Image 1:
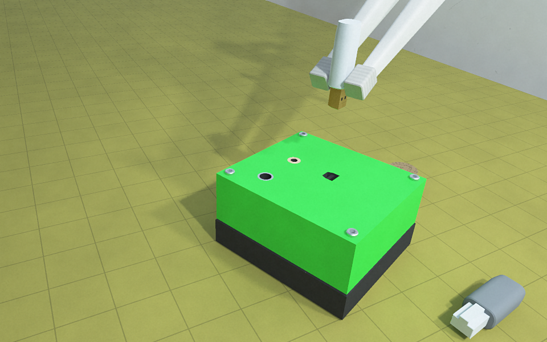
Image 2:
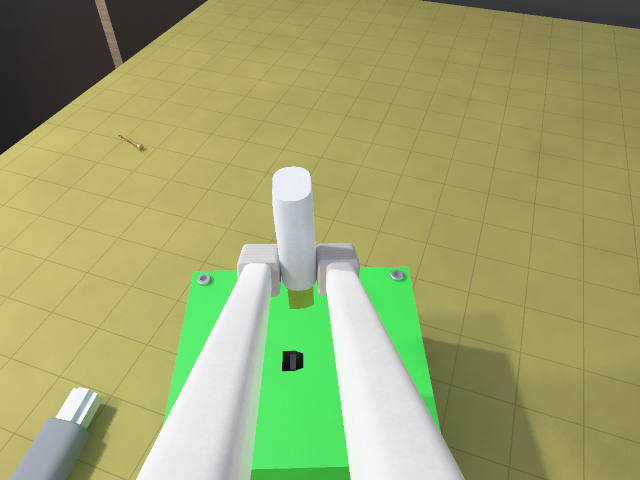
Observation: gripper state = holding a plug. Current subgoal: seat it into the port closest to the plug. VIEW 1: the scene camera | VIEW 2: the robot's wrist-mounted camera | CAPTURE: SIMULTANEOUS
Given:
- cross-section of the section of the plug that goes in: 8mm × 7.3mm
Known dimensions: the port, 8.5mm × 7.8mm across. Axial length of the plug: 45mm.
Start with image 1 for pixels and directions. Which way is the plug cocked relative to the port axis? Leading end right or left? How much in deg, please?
Left, 1 degree

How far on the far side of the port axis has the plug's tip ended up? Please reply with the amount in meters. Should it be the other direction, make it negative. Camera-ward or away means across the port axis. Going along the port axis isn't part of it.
+0.0051

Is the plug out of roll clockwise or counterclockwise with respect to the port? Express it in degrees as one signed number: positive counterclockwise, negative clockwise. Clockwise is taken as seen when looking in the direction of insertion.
+1
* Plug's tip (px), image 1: [336, 106]
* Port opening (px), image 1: [330, 175]
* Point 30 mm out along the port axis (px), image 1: [337, 129]
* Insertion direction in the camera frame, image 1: [-0.06, 0.87, 0.49]
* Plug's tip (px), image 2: [301, 298]
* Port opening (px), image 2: [292, 360]
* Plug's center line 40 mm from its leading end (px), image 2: [292, 199]
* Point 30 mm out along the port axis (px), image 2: [289, 311]
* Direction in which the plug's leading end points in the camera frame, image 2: [0.03, 0.70, 0.72]
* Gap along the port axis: 0.0412 m
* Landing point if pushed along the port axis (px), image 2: [304, 368]
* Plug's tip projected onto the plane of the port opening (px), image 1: [327, 171]
